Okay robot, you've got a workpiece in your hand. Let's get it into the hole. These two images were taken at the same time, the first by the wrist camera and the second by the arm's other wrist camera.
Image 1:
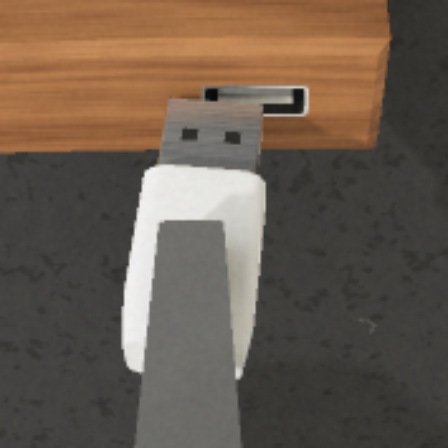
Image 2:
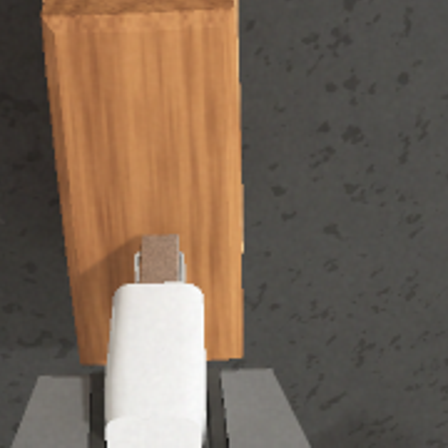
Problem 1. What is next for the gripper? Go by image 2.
Tilt the workpiece's rear end 2 deg right and 5 deg away from the camera, pivoting on its tip. Shift the workpiece 4.9 mm away from the camera. Then slide it straight in.

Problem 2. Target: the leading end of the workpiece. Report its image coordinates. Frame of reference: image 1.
(216, 110)

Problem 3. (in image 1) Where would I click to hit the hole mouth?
(254, 101)

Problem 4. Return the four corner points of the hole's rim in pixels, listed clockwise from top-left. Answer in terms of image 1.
(204, 88), (305, 87), (303, 113), (206, 114)

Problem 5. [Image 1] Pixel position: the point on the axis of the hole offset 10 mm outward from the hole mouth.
(255, 163)

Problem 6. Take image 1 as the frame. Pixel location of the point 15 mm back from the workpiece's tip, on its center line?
(203, 209)

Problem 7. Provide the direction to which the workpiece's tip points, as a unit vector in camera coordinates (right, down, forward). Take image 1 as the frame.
[0.10, -0.88, 0.45]

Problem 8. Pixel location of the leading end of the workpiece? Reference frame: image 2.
(161, 270)

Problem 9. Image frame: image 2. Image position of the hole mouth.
(161, 288)

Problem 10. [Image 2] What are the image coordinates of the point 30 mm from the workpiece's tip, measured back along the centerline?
(155, 427)

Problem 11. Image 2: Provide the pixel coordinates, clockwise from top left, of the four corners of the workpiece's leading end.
(141, 233), (178, 233), (180, 304), (144, 305)

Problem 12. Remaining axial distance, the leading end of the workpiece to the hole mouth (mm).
1.7 mm

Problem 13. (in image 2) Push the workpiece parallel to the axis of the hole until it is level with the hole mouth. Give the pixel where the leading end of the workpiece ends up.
(161, 261)

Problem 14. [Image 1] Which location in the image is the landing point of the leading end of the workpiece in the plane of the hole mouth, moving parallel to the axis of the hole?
(216, 100)
